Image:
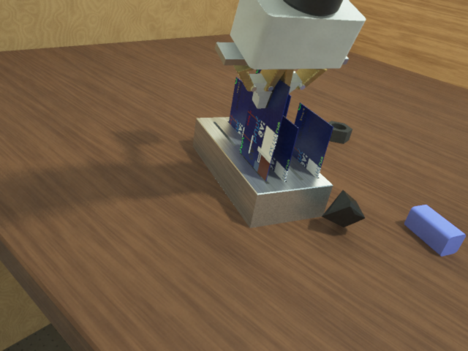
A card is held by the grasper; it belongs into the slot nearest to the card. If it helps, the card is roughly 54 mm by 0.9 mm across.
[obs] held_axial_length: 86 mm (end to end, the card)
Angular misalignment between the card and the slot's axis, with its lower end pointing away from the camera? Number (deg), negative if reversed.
-1

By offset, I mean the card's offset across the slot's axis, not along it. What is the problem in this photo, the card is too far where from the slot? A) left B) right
A

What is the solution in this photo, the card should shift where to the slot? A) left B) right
B

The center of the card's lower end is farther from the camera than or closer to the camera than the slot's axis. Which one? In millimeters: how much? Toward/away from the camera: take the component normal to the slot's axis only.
farther, 2.0 mm

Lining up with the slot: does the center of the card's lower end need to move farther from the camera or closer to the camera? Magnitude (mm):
closer, 2.0 mm
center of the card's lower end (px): (252, 165)
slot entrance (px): (253, 167)
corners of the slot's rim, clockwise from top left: (239, 152), (242, 152), (269, 183), (266, 184)
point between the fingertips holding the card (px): (265, 103)
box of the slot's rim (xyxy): [239, 152, 269, 184]
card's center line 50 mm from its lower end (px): (263, 115)
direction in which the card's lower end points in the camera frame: [-0.18, 0.85, 0.50]
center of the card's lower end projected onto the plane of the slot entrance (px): (252, 166)
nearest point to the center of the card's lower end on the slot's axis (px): (253, 167)
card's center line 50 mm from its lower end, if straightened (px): (262, 115)
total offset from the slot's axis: 2.6 mm
